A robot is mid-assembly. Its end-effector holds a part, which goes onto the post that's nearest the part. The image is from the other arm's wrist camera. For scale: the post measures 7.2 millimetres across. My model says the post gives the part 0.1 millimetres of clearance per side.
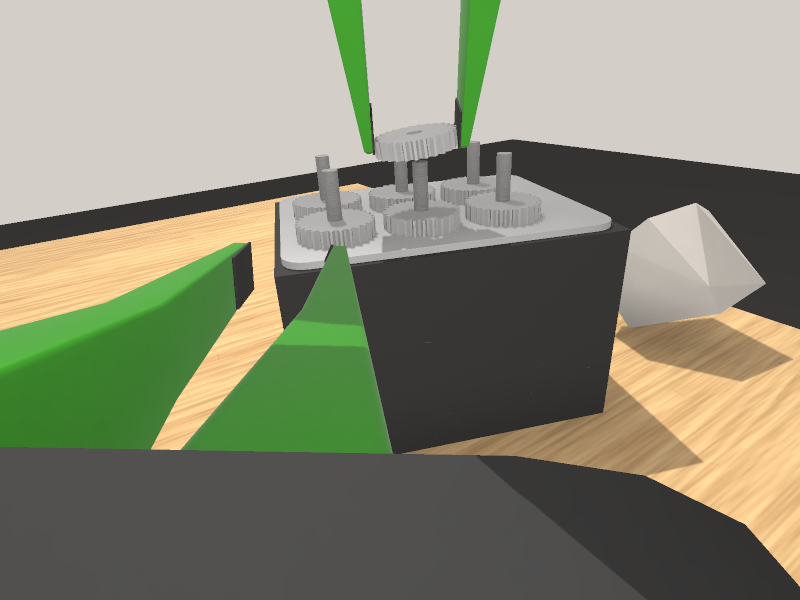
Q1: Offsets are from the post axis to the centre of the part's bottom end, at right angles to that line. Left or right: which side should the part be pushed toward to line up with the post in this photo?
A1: right
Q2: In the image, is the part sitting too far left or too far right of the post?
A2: Left
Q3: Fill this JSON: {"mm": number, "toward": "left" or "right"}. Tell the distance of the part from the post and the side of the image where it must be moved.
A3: {"mm": 1.2, "toward": "right"}
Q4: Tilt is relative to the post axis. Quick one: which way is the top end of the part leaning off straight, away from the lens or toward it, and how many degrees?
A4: Toward the lens, 3°
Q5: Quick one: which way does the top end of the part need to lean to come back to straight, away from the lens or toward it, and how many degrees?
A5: Away from the lens, 3°
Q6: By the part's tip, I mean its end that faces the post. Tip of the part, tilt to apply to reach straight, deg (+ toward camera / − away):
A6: 3°
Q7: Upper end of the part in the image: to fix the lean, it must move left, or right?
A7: right
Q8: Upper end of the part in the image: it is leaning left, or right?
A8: left
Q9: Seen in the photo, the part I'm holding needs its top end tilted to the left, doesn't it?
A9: No
